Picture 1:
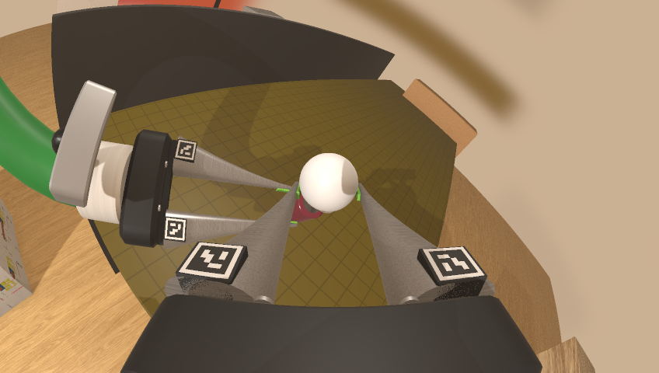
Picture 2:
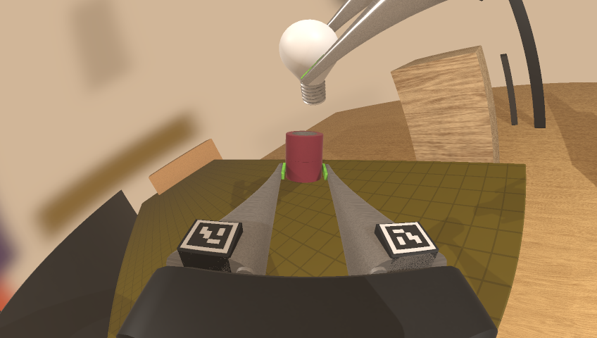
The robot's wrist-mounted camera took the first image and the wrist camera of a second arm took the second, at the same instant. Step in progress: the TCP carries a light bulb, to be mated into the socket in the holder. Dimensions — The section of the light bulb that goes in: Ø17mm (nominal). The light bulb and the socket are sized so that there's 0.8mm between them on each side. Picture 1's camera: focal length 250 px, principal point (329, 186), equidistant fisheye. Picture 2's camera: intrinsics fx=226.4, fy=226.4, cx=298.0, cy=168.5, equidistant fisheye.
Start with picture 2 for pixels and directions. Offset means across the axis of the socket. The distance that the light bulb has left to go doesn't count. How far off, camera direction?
2.7 mm too close to the camera.
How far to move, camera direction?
2.7 mm away from the camera.
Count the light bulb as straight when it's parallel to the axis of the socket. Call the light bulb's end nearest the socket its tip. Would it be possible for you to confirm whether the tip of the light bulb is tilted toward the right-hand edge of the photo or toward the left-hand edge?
It is tilted toward the right-hand edge.
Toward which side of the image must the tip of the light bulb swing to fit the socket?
Left
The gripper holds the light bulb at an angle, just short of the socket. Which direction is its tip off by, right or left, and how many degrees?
Right, 6 degrees
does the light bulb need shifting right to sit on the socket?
no
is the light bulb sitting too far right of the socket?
yes
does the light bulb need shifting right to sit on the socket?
no
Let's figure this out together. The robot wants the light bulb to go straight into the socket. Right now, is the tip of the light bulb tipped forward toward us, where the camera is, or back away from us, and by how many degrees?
Back away from us, 34 degrees.
